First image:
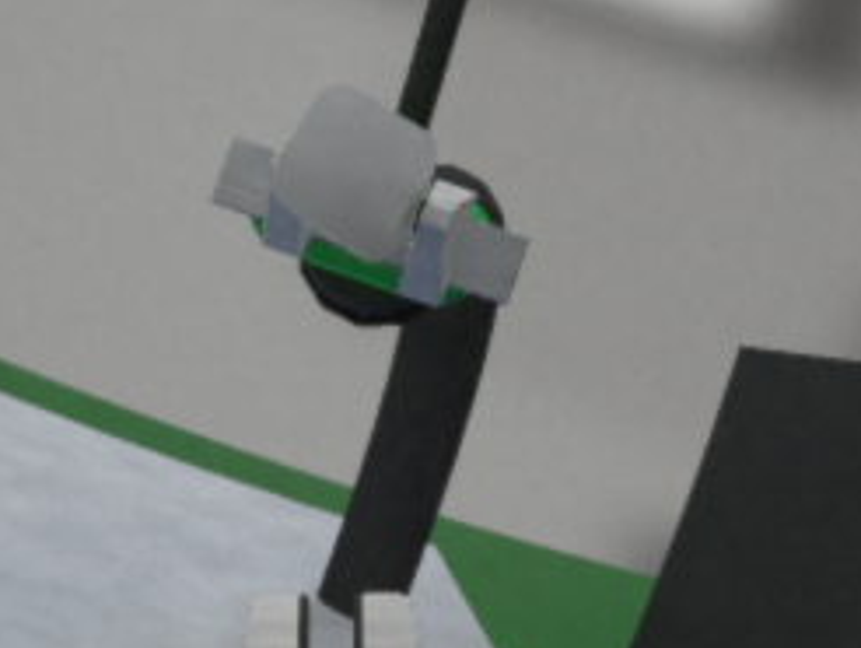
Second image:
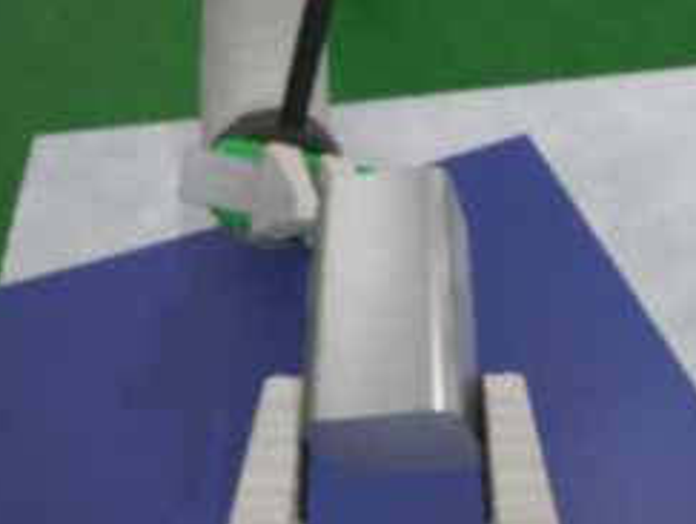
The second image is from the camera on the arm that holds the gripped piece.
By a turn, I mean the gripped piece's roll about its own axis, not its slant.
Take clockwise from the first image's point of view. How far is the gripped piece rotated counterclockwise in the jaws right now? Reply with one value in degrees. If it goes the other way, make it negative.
-12
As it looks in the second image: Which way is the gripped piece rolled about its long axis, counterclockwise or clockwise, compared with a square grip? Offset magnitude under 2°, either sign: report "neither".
Counterclockwise
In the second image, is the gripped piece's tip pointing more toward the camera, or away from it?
Away
